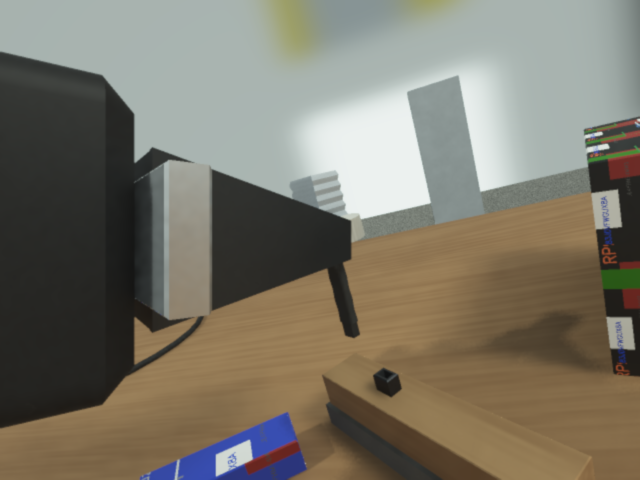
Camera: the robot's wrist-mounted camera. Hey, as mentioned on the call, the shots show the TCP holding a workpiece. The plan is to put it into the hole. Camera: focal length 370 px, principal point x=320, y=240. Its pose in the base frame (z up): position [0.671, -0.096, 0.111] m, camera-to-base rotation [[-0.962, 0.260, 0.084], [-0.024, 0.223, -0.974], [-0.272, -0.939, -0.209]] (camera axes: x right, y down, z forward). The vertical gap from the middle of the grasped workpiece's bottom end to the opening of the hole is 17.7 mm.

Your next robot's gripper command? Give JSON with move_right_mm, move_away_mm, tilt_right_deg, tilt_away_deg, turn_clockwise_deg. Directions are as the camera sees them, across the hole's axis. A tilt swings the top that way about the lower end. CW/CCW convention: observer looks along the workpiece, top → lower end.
{"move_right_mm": 8.0, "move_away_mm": -2.6, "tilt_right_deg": -2, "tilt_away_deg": -4, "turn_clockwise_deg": 3}

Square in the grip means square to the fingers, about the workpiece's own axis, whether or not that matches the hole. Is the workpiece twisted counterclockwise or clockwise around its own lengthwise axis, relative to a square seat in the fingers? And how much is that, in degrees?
Unclear from this view: probably between 12° clockwise and 17° counterclockwise. A closer look or another angle would help.

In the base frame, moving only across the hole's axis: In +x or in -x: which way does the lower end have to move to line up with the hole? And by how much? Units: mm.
-x, 8.1 mm

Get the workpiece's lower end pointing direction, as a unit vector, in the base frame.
[0.02, 0.07, -1.00]

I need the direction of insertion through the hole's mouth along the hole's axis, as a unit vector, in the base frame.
[0.00, 0.00, -1.00]

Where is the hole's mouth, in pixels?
x=385, y=373

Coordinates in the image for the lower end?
x=352, y=335

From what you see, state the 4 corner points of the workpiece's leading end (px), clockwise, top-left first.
x=345, y=336, x=351, y=332, x=360, y=334, x=354, y=338

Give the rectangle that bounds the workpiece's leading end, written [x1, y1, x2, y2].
[345, 332, 360, 338]

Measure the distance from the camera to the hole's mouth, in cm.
15.3 cm

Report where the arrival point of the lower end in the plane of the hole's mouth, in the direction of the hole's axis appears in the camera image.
x=364, y=375

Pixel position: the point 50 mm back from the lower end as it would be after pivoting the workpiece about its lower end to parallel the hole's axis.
x=316, y=210
